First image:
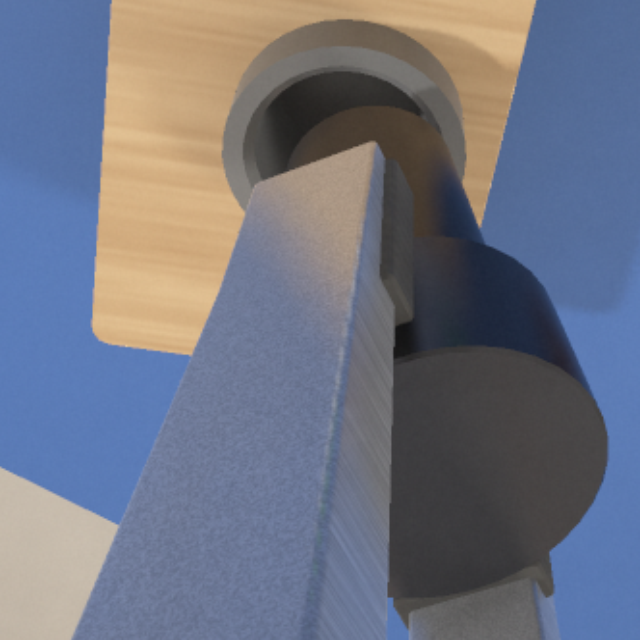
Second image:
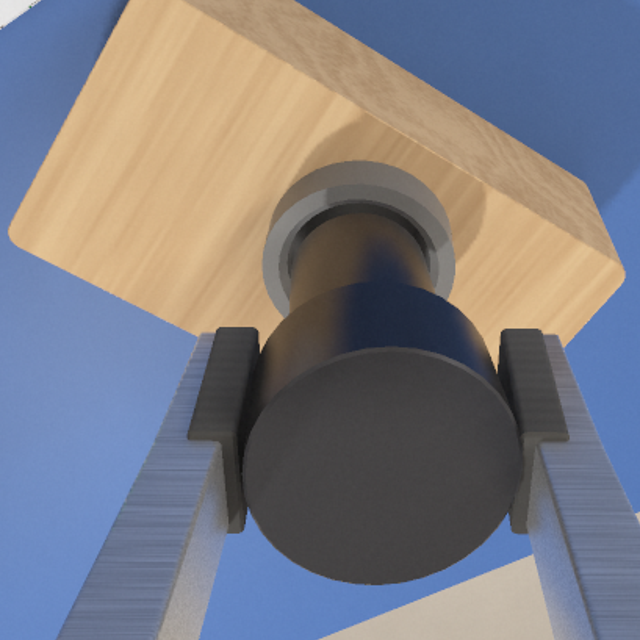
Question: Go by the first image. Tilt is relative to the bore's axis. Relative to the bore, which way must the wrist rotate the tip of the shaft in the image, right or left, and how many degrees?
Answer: Right, 9 degrees

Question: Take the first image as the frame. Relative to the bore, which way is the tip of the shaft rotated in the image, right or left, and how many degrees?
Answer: Left, 9 degrees

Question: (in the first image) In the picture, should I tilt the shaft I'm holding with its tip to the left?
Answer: No

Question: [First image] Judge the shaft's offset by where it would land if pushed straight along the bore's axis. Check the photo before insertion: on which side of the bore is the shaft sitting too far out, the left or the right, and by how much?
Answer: The right, 4.7 mm

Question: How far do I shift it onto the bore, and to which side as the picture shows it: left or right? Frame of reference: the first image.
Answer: 4.7 mm to the left

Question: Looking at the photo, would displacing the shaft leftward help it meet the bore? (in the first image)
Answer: Yes

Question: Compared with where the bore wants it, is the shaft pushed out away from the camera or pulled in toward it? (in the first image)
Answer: Pulled in

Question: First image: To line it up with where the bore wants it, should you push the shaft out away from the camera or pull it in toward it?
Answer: Push out
